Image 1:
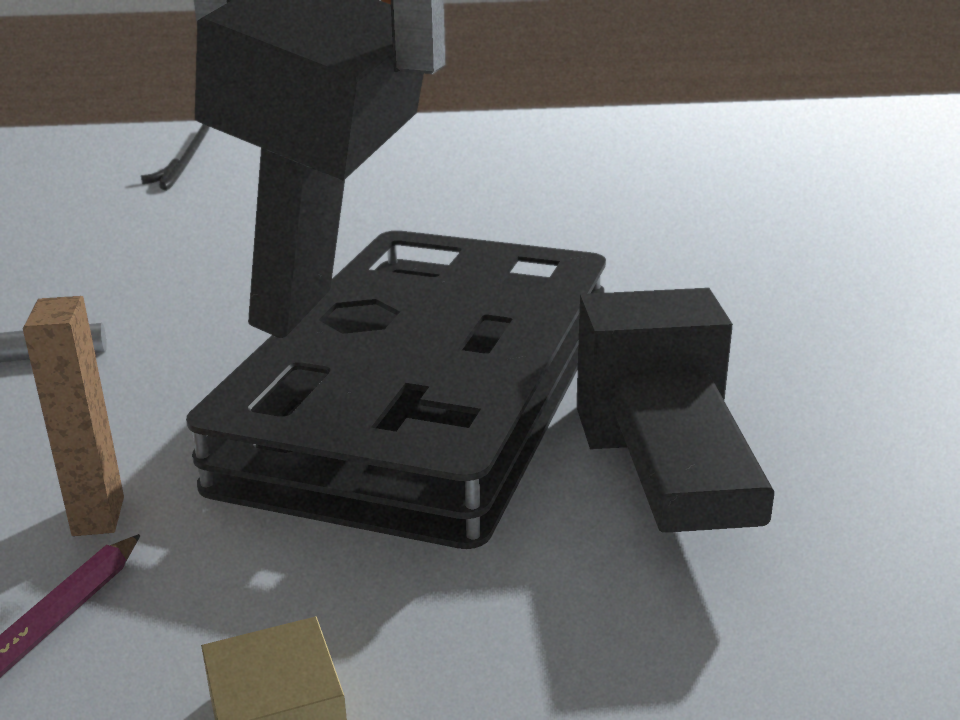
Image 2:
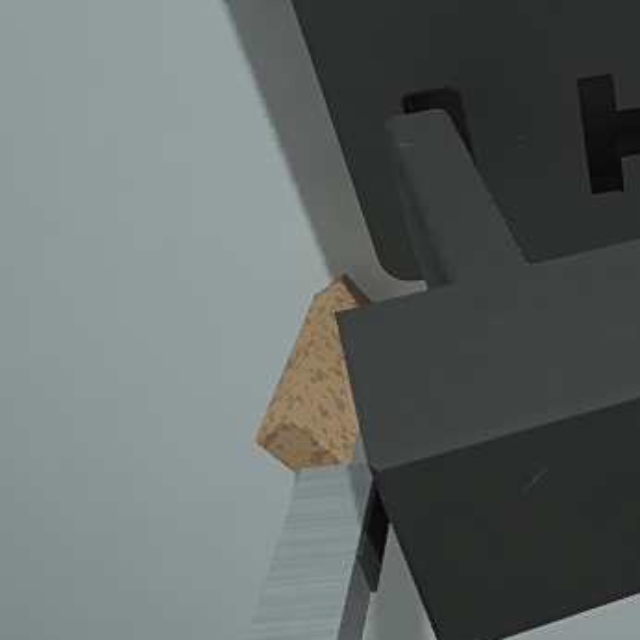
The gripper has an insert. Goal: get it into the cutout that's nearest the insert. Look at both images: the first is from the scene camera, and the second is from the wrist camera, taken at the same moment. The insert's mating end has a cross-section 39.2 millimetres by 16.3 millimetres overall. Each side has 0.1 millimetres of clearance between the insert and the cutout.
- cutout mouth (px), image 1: [290, 388]
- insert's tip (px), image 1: [290, 306]
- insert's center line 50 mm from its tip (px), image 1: [301, 198]
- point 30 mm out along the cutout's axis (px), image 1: [283, 320]
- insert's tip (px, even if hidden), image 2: [429, 185]
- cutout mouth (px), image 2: [445, 162]
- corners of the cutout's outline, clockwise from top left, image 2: [399, 98], [456, 89], [486, 220], [434, 228]
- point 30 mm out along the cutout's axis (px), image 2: [436, 203]
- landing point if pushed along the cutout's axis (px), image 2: [440, 141]
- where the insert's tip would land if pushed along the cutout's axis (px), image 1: [298, 380]
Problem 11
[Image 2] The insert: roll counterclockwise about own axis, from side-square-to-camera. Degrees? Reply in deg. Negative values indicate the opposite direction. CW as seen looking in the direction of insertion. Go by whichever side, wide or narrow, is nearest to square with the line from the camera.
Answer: -10
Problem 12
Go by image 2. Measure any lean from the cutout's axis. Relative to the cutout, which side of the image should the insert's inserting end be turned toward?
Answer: Right
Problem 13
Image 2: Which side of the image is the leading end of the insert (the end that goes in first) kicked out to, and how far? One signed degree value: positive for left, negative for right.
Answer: 17°
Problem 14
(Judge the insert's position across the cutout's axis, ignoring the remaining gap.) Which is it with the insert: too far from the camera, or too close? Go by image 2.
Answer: Too close to the camera, 5.8 mm.
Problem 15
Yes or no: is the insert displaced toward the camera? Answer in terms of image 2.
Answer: Yes
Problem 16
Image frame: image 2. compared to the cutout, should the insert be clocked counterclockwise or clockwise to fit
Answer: counterclockwise
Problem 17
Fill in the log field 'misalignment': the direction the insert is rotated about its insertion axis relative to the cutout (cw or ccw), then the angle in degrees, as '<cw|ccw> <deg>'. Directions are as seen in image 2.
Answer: cw 3
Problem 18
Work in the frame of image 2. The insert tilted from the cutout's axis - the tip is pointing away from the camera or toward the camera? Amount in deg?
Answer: toward, 1 deg
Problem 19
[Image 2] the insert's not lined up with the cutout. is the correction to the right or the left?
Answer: to the right
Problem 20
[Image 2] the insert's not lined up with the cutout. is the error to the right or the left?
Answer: to the left
